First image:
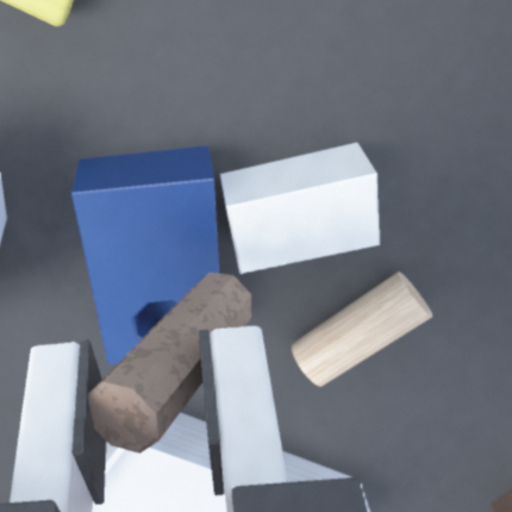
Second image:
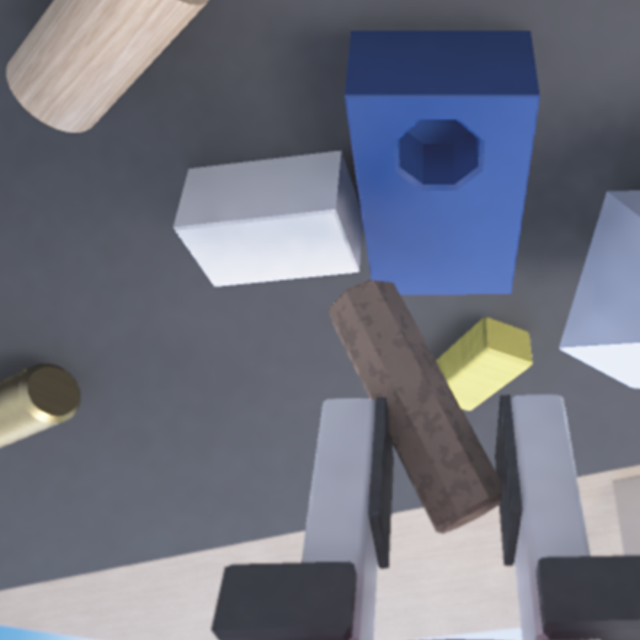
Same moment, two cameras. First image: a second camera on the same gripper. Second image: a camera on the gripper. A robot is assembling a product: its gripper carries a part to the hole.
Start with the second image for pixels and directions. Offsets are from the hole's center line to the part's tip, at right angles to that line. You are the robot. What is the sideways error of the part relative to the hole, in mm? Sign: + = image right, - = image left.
-16.8 mm
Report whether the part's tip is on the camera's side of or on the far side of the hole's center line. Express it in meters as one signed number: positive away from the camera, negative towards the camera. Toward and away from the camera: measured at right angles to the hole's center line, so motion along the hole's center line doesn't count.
0.0251
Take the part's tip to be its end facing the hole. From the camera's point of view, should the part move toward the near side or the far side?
Toward the near side.
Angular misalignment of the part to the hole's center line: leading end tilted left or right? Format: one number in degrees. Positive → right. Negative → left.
-26.8
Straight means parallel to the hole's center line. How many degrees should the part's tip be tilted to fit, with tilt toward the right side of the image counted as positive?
26.8°
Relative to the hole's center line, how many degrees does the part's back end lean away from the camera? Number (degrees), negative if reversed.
8.4
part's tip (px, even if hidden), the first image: (223, 299)
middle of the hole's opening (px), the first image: (163, 325)
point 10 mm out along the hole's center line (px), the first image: (163, 345)
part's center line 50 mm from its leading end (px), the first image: (134, 403)
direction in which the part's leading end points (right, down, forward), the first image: [0.45, -0.45, 0.77]
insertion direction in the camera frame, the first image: [0.00, -0.62, 0.79]
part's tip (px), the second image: (360, 299)
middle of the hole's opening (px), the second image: (438, 156)
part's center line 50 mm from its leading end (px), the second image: (458, 488)
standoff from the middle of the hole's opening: 0.0208 m
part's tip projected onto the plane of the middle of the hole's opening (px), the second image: (365, 233)
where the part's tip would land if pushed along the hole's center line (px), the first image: (217, 258)
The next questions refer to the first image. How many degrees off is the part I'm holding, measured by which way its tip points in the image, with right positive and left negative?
26.3°
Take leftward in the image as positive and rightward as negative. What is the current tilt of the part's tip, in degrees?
-26.3°
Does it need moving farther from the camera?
Yes.
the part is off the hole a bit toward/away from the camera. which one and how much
toward, 24.1 mm
